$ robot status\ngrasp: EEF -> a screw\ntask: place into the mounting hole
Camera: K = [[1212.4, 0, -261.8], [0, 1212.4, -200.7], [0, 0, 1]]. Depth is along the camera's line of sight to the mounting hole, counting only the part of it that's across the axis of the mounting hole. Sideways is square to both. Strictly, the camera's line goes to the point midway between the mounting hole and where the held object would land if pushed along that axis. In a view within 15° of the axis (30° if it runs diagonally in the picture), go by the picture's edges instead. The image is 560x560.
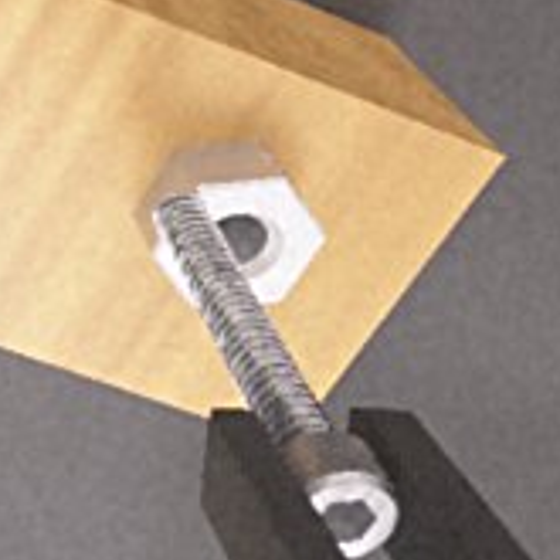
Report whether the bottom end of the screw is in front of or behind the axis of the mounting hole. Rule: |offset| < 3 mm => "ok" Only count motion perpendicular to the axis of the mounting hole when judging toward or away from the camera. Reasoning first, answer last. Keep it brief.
Tip at x=178, y=212, mounting hole at x=240, y=247
Gap along the axis ≈ 0.1 mm
Pushed straight in, it lands at x=178, y=211
Its miss has a component of 59.4 px toward the viewer
Scale that way ≈ 8.73 px/mm
Offset = 59.4 / 8.73 = 6.8 mm
=> In front
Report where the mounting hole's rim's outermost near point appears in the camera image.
x=227, y=224
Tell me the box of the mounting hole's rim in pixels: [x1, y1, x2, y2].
[207, 220, 272, 273]
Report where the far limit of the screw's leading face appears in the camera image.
x=189, y=230
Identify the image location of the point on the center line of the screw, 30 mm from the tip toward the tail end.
x=332, y=498
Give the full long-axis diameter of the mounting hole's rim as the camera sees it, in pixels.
66 px
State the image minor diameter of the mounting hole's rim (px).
51 px
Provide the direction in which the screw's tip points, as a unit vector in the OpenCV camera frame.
[-0.01, -0.33, 0.94]
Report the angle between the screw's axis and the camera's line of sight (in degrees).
42 degrees
